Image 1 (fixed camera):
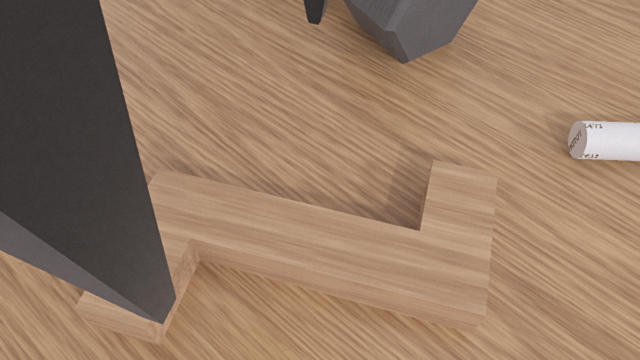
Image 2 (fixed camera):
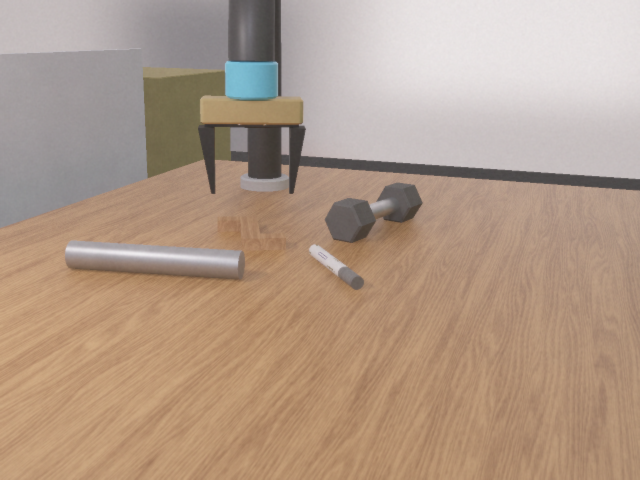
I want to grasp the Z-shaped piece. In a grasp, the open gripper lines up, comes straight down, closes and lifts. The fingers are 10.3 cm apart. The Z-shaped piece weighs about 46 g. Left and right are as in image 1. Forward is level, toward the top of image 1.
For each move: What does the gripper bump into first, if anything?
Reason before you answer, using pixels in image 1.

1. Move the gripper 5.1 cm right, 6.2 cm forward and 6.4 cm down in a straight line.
Path of the gripper's tip: (256, 132) to (390, 121)
Height above the table: 6.0 cm to -0.4 cm
After 5.8 cm, a finger hits the dumbbell at (384, 30).
Answer: The dumbbell
